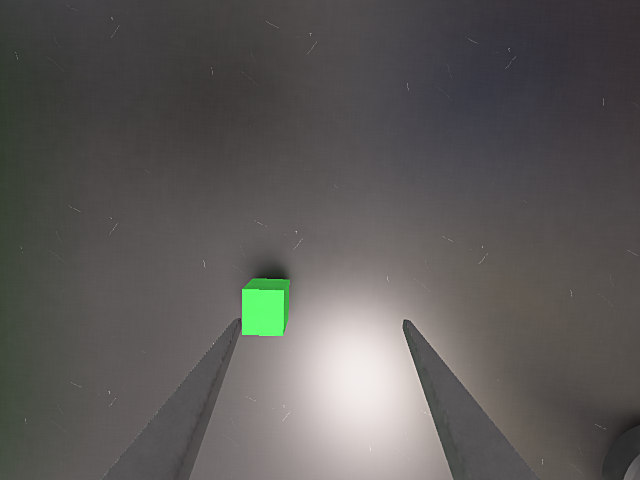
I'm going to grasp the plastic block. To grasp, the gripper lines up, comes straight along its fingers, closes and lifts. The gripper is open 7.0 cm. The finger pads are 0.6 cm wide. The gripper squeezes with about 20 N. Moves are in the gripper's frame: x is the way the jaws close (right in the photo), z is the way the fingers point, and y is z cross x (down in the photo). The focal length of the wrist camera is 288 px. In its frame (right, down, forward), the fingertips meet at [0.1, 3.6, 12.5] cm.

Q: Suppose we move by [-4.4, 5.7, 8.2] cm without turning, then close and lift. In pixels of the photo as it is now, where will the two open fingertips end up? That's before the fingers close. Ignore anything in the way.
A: [221, 305] and [310, 306]

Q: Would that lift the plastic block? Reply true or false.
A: true

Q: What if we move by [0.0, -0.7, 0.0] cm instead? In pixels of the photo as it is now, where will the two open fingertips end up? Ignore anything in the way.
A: [239, 310] and [404, 311]

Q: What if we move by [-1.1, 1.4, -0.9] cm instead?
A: [214, 361] and [378, 363]

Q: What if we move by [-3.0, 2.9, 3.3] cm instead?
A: [210, 321] and [331, 322]

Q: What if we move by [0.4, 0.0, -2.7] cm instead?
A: [232, 375] and [433, 377]
